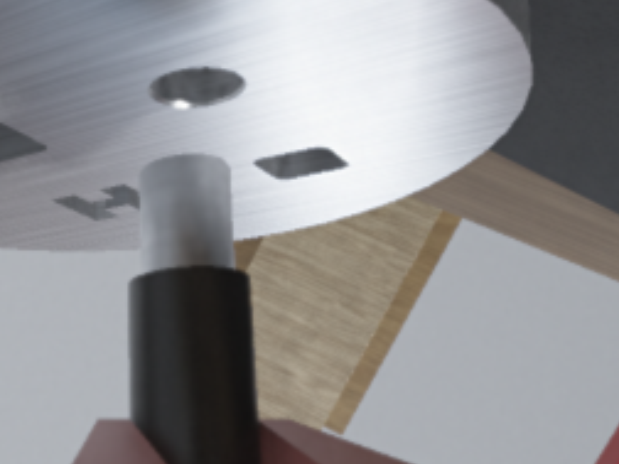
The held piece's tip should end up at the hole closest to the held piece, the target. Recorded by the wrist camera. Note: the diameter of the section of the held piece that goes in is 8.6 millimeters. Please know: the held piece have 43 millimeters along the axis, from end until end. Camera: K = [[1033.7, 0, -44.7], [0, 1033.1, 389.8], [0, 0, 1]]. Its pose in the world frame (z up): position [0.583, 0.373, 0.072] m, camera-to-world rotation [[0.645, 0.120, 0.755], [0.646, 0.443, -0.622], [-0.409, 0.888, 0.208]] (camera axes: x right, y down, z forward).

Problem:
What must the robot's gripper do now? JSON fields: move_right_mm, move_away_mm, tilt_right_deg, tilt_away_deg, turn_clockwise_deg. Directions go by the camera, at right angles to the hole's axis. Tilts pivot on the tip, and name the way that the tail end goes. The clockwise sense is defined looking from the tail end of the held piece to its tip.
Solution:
{"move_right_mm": 1.2, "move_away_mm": 2.1, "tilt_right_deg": -2, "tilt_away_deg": 1, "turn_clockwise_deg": 0}

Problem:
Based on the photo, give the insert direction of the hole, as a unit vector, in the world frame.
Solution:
[0.00, -0.50, -0.87]

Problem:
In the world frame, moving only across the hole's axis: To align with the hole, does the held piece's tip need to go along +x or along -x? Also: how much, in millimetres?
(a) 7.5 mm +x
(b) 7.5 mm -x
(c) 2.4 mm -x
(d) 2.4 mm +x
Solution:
d

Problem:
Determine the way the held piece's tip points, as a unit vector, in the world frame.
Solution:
[0.00, -0.54, -0.84]

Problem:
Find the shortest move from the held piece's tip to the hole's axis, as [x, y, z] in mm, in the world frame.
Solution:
[2.4, 0.1, -0.1]
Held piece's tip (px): (184, 169)
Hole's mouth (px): (196, 88)
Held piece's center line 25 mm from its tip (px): (193, 428)
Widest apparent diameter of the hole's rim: 92 px
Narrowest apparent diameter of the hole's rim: 37 px
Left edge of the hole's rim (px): (151, 91)
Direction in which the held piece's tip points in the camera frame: [0.00, -0.99, 0.16]
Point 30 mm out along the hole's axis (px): (196, 388)
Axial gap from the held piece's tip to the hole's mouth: 9.0 mm
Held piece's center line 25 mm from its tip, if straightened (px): (183, 428)
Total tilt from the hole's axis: 2.4 deg
